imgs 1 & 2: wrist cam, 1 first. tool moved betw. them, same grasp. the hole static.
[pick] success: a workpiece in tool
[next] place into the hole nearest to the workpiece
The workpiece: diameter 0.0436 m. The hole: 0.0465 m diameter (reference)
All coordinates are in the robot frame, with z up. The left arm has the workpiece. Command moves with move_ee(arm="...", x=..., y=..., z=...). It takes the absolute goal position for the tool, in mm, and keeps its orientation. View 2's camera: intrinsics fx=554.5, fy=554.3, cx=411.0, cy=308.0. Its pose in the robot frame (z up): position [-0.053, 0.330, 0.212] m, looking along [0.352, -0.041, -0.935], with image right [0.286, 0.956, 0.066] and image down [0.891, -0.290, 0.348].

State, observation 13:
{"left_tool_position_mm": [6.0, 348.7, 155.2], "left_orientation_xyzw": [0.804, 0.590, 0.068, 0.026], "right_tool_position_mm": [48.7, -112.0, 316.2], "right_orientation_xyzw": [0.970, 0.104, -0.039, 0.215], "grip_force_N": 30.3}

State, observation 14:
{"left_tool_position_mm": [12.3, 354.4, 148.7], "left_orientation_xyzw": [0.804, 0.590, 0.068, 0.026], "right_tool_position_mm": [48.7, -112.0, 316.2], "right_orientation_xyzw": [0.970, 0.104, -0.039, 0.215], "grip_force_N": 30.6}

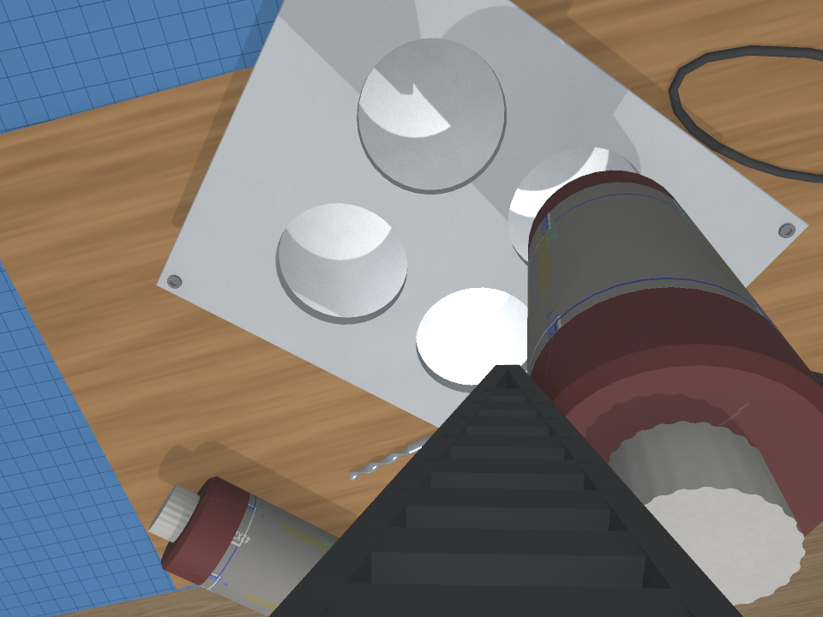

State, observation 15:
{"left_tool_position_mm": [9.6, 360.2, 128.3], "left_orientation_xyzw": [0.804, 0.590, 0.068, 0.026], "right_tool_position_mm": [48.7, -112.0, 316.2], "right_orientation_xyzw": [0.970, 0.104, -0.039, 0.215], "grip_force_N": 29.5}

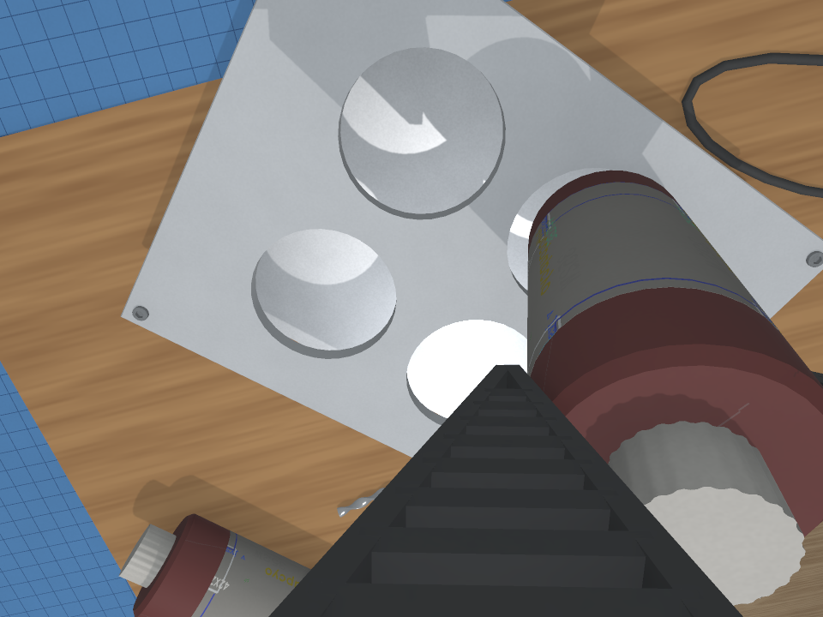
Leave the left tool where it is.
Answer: move_ee(arm="left", x=9.6, y=360.2, z=128.3)
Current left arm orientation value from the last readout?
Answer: [0.804, 0.590, 0.068, 0.026]
